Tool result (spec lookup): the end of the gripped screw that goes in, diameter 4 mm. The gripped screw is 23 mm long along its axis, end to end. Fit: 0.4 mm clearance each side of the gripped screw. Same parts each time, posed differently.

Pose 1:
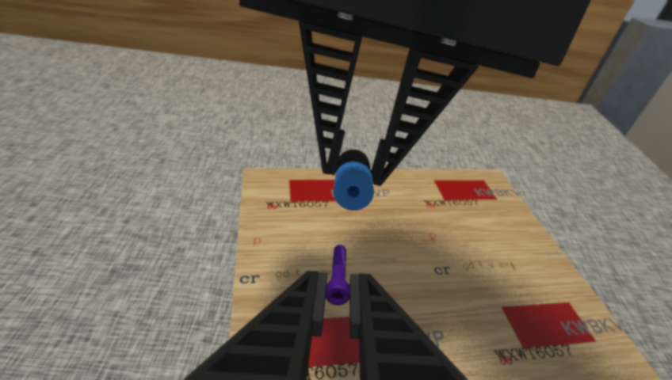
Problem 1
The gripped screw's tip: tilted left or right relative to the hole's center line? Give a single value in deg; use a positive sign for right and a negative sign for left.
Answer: 0

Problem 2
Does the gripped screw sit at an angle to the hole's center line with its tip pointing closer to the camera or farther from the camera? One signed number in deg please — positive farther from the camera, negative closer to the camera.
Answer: 0

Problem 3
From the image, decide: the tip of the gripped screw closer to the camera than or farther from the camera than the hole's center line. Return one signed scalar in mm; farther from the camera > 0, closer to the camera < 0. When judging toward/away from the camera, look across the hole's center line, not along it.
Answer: +7.2

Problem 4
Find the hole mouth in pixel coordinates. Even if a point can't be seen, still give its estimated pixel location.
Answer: [353, 192]

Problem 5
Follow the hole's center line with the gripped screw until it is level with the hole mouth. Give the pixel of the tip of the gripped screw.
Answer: [342, 209]

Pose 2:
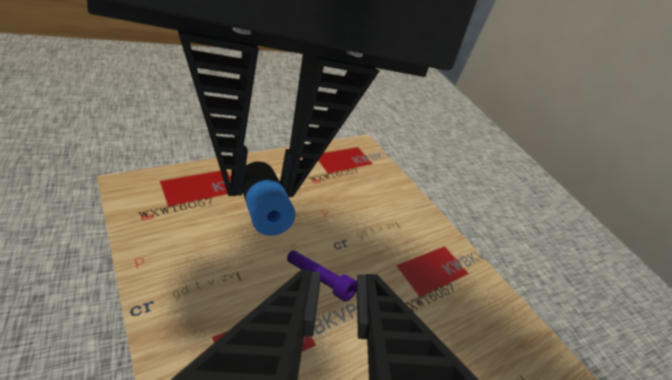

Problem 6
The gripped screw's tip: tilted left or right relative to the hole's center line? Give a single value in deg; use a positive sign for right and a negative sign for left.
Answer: -27

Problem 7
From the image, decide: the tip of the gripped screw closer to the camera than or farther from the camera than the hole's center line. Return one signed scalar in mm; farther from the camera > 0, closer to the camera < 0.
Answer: -0.1

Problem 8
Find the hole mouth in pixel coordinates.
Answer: [274, 217]

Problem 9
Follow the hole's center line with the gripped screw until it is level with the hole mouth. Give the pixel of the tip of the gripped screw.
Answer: [274, 216]

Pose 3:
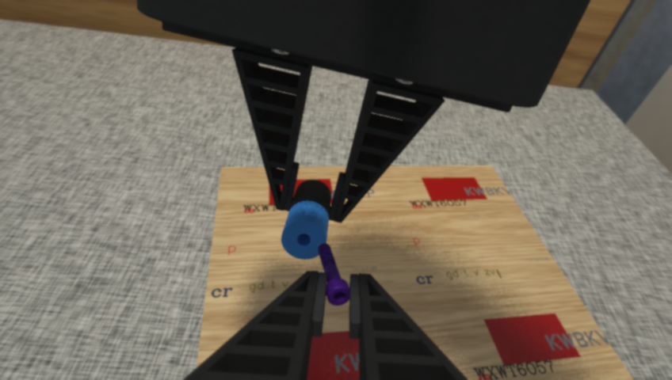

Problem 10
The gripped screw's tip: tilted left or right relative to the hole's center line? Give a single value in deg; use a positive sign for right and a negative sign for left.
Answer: -13

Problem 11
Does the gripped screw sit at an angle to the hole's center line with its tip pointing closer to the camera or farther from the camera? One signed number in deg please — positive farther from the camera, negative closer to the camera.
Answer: +4

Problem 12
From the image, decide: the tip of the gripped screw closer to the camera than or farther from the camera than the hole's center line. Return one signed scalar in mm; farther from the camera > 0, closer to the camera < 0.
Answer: -4.7

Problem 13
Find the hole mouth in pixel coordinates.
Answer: [303, 240]

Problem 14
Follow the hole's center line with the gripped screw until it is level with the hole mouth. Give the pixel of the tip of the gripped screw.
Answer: [325, 232]

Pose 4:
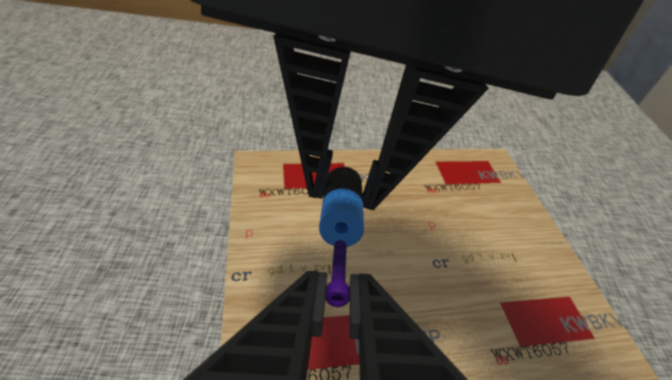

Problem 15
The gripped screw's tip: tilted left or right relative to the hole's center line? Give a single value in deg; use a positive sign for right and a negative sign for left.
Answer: 0

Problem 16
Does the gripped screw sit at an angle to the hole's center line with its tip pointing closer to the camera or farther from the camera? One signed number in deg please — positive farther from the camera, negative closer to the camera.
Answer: 0

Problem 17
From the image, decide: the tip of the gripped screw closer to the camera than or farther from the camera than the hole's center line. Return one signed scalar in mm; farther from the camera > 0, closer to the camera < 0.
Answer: -1.9

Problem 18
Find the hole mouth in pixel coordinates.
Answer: [341, 229]

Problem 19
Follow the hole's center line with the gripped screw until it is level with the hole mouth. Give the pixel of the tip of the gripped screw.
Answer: [341, 224]

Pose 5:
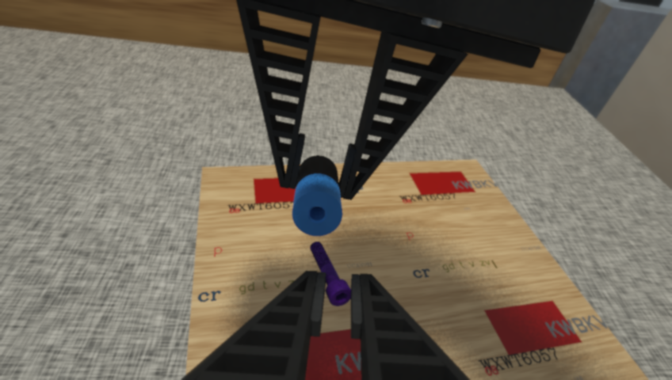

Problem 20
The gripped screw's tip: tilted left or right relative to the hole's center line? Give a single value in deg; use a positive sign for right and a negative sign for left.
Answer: -17

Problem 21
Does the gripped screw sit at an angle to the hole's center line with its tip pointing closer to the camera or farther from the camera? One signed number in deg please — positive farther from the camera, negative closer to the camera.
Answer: -4

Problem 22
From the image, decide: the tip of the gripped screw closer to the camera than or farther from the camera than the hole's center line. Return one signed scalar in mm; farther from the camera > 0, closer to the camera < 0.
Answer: +9.4

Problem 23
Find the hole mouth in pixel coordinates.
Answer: [317, 214]

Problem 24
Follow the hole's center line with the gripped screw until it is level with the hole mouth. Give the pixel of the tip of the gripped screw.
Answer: [316, 241]

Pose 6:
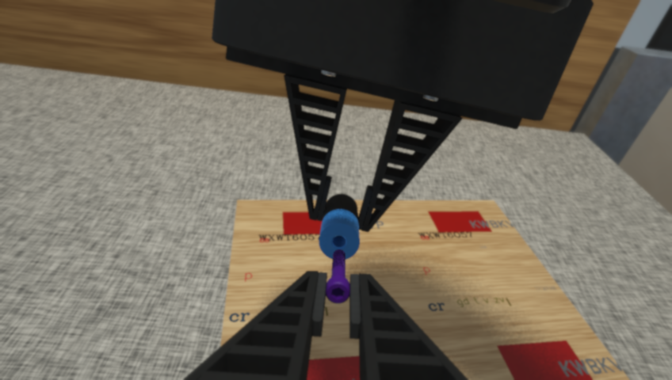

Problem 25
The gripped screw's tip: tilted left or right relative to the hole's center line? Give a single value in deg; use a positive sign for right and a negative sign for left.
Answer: 0

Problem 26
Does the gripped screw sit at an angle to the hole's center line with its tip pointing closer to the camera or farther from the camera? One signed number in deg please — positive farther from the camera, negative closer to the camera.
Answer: +3

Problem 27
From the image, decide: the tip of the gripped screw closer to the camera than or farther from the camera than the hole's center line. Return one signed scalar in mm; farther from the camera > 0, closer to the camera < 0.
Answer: -6.4

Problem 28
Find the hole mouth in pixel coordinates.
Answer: [339, 242]

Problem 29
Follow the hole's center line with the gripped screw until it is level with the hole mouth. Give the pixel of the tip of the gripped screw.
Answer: [340, 226]

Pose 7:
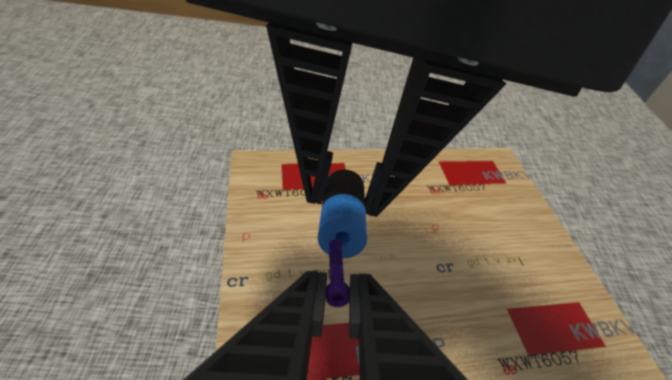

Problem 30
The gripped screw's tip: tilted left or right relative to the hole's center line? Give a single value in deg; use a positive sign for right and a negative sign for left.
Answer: -4

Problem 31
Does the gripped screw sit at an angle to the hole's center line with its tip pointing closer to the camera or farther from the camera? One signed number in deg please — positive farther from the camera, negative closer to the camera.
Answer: 0

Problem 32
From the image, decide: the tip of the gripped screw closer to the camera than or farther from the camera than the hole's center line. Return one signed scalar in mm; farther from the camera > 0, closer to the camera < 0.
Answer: +1.6

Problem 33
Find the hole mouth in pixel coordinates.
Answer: [342, 238]

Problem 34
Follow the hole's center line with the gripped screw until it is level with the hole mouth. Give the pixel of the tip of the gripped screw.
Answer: [335, 242]

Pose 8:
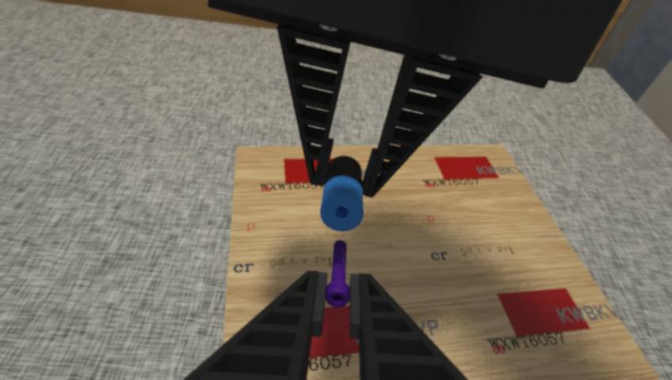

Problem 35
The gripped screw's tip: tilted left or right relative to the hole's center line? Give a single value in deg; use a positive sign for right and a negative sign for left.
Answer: 0

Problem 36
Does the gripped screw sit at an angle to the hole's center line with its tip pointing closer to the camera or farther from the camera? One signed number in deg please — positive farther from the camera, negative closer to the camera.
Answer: 0

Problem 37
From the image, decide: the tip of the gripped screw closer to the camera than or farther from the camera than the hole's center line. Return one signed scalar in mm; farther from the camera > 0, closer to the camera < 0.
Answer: 0.0

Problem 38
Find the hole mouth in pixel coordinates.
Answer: [341, 213]

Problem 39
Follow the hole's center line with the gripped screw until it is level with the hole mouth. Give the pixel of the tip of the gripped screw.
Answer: [341, 213]
